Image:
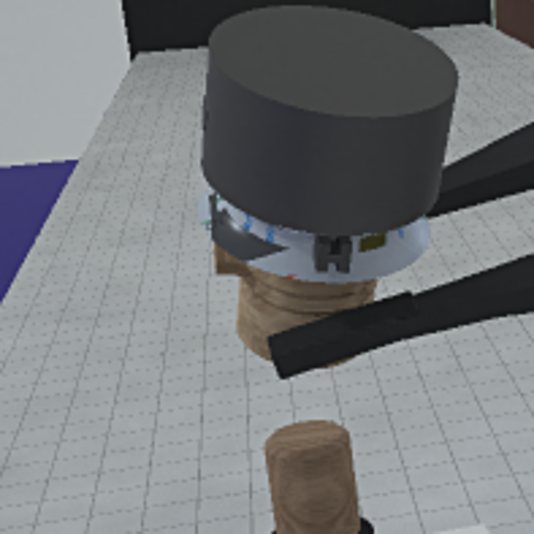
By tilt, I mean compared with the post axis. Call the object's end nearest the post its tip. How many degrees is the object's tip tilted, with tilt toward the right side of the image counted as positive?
-11°

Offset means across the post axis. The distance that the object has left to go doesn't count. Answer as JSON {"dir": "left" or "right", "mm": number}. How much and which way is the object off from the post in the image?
{"dir": "right", "mm": 2.7}

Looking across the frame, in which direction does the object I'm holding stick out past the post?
To the right.

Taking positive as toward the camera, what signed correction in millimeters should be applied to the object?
-14.7 mm

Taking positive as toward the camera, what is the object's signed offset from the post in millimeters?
+14.7 mm

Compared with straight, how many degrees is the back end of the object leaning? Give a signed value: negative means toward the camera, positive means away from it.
-19°

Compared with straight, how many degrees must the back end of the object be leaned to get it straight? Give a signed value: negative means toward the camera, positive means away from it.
+19°

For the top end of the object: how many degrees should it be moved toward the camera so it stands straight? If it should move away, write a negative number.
-19°
